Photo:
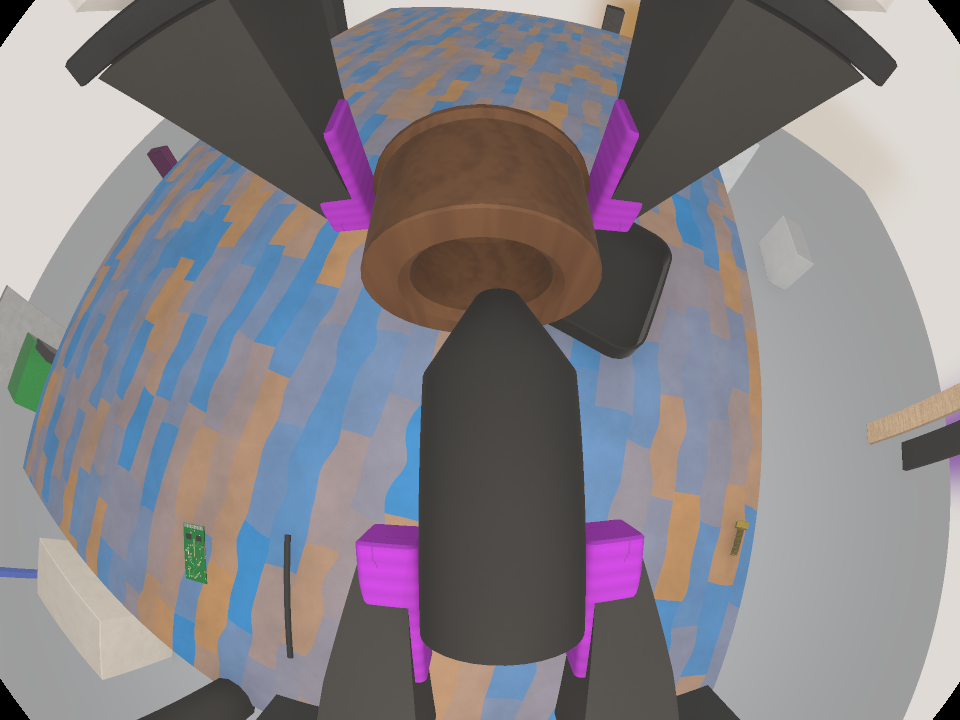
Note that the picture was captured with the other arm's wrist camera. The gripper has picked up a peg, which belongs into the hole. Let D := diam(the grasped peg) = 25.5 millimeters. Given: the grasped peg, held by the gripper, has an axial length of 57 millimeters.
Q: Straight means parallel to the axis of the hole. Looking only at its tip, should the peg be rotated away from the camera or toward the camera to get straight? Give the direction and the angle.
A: Toward the camera, 2°
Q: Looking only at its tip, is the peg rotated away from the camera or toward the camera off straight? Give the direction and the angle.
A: Away from the camera, 2°
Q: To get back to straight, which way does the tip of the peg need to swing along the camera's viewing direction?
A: Toward the camera
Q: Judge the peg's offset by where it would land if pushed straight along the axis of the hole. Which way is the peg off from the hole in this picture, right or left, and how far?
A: Right, 3.0 mm
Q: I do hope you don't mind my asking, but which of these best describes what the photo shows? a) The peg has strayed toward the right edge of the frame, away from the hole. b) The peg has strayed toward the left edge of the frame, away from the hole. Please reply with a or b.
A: a
